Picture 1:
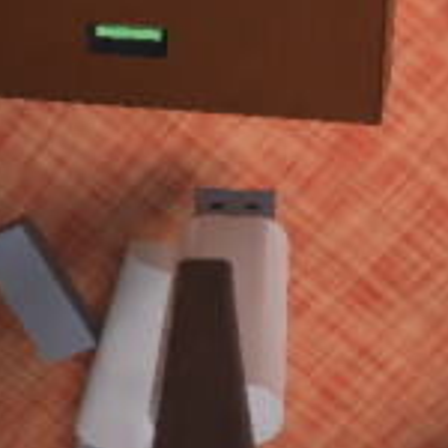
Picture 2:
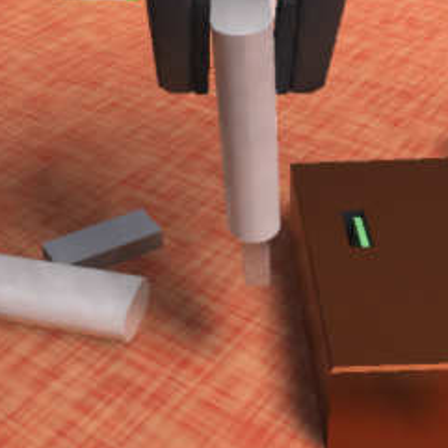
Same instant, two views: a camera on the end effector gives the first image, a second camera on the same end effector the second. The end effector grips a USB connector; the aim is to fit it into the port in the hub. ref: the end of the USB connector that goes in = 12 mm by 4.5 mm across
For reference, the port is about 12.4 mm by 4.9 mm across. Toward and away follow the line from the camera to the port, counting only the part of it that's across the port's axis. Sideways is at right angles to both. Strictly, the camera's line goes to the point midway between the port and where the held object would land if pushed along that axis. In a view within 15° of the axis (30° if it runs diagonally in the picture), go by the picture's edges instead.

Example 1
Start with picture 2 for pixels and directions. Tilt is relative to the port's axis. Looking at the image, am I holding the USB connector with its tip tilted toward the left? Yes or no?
No

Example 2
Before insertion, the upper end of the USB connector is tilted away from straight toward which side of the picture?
Left

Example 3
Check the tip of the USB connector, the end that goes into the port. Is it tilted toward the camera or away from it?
Away from it

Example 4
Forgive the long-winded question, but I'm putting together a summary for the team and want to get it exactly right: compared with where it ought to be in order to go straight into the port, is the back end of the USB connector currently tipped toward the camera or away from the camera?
Toward

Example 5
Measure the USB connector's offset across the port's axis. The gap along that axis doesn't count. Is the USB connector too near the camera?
Yes
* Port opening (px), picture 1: [126, 40]
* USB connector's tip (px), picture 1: [236, 201]
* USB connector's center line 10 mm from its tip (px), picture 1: [233, 234]
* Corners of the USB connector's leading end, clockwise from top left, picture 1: [196, 187], [277, 189], [276, 215], [196, 214]
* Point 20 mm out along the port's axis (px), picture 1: [90, 88]
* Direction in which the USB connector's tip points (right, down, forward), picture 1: [0.05, -0.48, 0.88]
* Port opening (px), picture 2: [357, 228]
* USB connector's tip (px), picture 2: [255, 261]
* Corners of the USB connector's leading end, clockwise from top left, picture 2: [241, 239], [265, 237], [271, 285], [245, 287]
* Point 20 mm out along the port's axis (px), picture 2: [362, 143]
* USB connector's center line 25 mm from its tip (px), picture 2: [249, 154]
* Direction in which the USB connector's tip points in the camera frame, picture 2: [0.09, 0.81, 0.59]
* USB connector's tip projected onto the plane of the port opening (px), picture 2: [255, 290]
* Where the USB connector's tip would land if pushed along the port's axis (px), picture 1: [244, 183]

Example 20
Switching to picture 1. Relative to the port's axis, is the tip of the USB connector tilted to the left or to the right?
Left

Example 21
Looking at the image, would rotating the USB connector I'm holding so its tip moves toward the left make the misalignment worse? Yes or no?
Yes
